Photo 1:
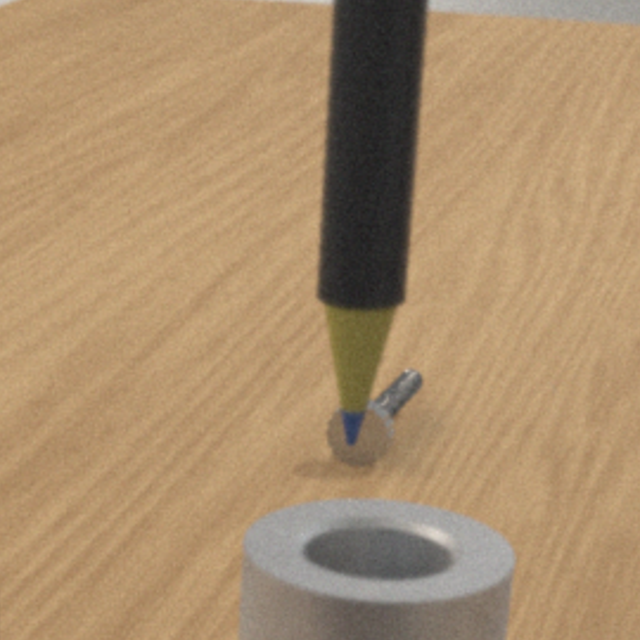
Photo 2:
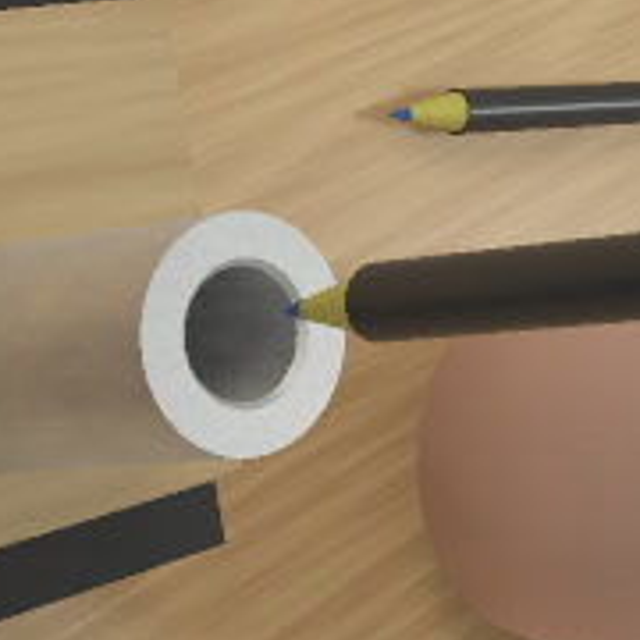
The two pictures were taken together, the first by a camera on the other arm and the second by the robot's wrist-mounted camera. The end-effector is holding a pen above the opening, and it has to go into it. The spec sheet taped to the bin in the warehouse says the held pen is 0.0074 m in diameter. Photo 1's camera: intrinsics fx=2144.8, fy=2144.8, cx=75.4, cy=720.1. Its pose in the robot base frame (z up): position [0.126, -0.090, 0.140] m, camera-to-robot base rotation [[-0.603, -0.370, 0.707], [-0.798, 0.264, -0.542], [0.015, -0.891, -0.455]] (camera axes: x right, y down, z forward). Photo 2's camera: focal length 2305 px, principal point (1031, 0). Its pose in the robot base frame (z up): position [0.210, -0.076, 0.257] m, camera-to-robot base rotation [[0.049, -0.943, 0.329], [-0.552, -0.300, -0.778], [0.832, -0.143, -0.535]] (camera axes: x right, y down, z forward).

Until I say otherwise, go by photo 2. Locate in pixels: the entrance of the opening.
(247, 333)

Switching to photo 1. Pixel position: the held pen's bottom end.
(351, 443)

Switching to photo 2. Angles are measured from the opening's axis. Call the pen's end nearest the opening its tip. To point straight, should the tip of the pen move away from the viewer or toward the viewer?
toward

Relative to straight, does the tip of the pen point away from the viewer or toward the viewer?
away

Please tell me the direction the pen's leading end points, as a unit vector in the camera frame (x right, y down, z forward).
[-0.82, 0.14, 0.56]

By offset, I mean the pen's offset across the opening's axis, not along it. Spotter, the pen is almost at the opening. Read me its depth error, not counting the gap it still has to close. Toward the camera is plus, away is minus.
+3.3 mm

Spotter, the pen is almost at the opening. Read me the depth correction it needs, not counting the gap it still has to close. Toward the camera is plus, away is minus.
-3.3 mm

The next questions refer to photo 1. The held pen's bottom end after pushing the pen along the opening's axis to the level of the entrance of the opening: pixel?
(342, 553)

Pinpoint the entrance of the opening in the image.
(378, 547)

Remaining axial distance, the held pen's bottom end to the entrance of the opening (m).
0.0102 m

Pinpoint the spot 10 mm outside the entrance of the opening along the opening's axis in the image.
(387, 440)

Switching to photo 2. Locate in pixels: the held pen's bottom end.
(287, 311)

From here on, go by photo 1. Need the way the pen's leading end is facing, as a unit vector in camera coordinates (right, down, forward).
[0.00, 0.88, 0.48]

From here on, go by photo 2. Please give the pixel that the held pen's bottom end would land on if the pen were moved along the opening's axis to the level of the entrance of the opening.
(217, 318)

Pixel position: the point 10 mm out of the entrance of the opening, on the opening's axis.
(315, 326)

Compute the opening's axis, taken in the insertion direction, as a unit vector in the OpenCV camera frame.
[-0.83, 0.14, 0.54]

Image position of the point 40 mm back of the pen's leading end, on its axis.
(588, 281)

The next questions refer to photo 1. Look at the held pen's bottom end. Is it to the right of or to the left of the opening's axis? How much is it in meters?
left, 0.0031 m

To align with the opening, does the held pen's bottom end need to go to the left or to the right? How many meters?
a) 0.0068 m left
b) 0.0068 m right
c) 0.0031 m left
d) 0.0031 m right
d

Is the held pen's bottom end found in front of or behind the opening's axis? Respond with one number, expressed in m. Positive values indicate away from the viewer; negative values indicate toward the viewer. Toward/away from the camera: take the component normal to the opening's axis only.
-0.0021
